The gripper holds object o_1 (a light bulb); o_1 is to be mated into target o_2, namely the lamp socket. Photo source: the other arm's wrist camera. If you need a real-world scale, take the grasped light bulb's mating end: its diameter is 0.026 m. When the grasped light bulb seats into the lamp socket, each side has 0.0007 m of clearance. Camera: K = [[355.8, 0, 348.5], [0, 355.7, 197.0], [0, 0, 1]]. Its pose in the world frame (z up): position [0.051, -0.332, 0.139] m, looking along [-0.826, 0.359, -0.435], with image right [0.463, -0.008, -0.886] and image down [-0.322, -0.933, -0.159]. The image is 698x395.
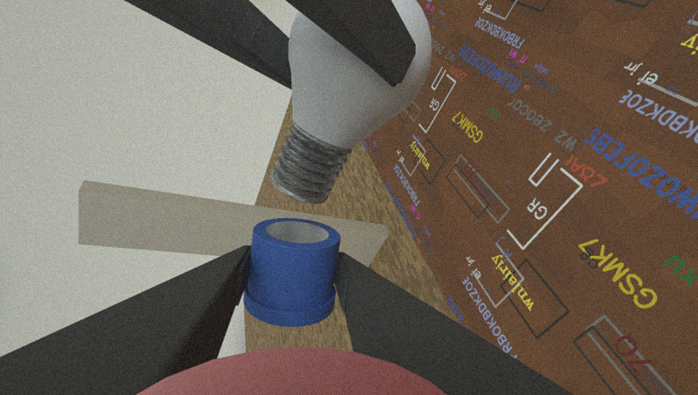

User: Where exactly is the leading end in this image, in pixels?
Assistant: x=298, y=187
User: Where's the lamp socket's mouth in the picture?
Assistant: x=297, y=231
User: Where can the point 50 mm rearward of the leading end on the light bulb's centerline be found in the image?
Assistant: x=351, y=72
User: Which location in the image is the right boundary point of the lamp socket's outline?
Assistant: x=328, y=234
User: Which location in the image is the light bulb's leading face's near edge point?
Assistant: x=295, y=199
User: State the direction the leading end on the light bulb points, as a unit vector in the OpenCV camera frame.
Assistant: [-0.43, 0.82, 0.37]
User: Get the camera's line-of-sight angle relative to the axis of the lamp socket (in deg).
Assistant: 70°
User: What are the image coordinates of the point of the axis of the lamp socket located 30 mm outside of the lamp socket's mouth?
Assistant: x=305, y=164
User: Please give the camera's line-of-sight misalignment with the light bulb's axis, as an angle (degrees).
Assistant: 66°
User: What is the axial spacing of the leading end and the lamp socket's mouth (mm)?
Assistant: 20.8 mm
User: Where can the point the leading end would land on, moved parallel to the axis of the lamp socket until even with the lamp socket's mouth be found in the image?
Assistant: x=293, y=235
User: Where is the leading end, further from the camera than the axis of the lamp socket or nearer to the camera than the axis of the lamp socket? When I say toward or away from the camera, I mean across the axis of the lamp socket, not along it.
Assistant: nearer
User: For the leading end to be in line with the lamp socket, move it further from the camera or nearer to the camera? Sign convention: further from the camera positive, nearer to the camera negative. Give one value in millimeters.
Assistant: 5.2
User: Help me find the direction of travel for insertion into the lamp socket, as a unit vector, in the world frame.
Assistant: [-0.57, -0.81, -0.13]
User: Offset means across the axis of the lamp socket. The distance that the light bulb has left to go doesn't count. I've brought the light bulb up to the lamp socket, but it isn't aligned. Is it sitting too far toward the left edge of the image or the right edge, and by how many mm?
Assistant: The left edge, 1.7 mm
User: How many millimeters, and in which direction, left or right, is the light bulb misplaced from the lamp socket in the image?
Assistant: 1.7 mm, left
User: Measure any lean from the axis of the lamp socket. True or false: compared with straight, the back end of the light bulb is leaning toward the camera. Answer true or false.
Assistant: true
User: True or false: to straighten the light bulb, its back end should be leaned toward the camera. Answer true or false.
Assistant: false
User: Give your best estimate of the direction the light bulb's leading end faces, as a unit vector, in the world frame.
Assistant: [-0.77, -0.63, 0.09]
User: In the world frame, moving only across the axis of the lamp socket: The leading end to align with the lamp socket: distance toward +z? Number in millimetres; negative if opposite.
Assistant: -3.1
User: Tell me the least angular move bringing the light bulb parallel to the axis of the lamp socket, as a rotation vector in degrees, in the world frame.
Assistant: [9, -9, 16]
